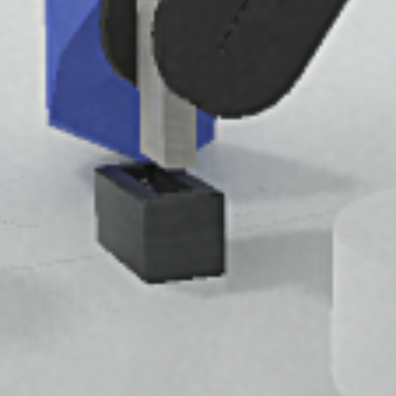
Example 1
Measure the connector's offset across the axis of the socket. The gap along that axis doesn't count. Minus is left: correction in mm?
-1.6 mm
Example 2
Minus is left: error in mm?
1.6 mm
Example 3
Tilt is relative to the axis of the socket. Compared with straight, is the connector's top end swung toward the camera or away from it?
The top end is swung away from the camera.
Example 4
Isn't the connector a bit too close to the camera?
No
